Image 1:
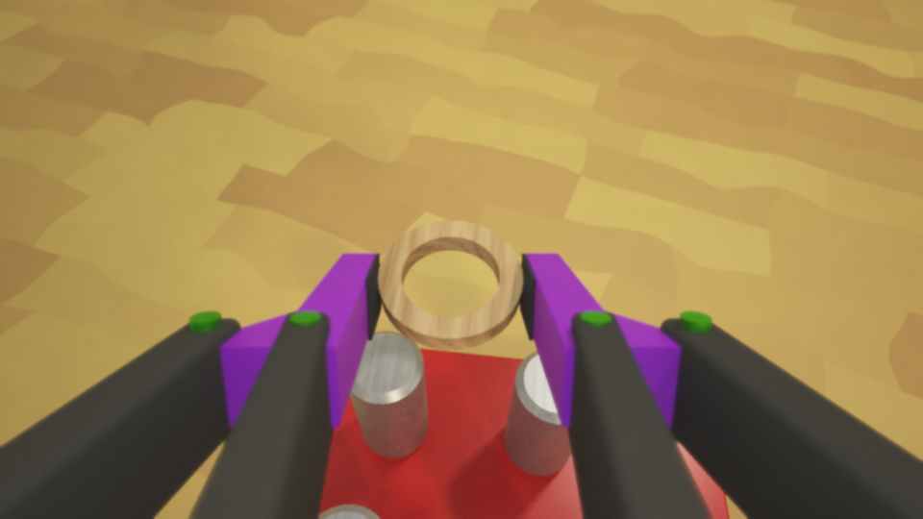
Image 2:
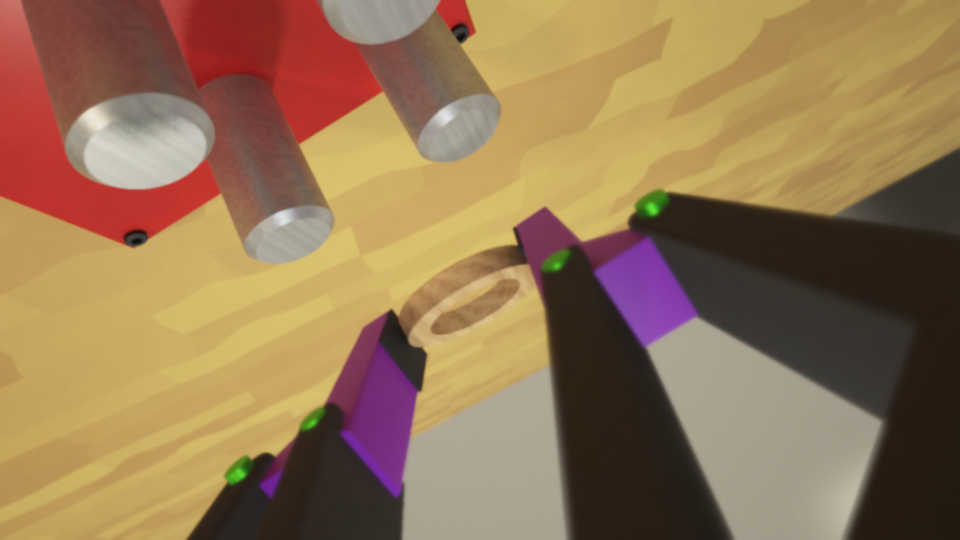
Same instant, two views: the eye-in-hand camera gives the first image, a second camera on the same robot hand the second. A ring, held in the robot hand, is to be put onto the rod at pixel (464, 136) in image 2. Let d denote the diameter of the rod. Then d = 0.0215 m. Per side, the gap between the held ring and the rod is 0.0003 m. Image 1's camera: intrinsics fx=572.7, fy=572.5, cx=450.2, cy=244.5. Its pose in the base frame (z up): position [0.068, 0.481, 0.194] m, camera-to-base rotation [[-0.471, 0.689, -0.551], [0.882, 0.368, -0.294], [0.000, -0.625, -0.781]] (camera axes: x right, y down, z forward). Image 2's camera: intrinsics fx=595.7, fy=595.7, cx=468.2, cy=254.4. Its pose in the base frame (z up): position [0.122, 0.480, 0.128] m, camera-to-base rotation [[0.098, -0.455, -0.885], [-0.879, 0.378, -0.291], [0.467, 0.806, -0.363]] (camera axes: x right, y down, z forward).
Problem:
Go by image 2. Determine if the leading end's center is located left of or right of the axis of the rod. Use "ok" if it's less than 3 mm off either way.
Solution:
Left

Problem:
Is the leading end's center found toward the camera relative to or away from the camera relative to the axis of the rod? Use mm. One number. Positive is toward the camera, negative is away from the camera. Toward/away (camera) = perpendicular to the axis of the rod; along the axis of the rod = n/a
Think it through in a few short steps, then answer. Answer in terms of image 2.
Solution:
Image 2: leading end at [464, 287], rod at [464, 136]
Image 1: leading end at [450, 288], rod at [382, 362]
Let g be the gap along the axis, d the offset away from image 2's camera, and s the offset to the right in image 2
s ≈ -17.2 mm
In image 2 it looks 27.3 mm out along the axis: 0.86 g + 0.52 d + 0.04 s = 27.3
In image 1 it looks 12.9 mm out along the axis: 0.47 g + 0.82 d + 0.33 s = 12.9
Solving: g = 28.8 mm, d = 6.1 mm
Answer: -6.1

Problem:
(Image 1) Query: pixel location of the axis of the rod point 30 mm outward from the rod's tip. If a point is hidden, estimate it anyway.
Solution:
[370, 299]

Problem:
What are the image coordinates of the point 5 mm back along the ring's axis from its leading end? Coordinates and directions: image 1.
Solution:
[450, 275]

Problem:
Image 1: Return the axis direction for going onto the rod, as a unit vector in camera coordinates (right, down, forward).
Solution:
[0.00, 0.63, 0.78]

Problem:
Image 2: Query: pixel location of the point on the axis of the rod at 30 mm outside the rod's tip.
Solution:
[531, 242]

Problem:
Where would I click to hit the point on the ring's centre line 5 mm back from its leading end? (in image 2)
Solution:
[475, 306]

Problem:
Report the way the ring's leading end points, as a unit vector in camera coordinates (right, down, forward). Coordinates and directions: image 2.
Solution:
[-0.47, -0.81, 0.36]

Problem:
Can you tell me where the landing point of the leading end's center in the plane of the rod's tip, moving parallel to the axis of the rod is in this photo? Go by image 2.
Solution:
[407, 186]

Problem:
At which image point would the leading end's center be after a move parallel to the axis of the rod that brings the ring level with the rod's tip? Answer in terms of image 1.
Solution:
[450, 349]

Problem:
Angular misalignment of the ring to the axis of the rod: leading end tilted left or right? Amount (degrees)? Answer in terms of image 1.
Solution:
0 deg

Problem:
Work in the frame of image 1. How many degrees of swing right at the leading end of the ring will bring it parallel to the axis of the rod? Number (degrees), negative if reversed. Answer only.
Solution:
0
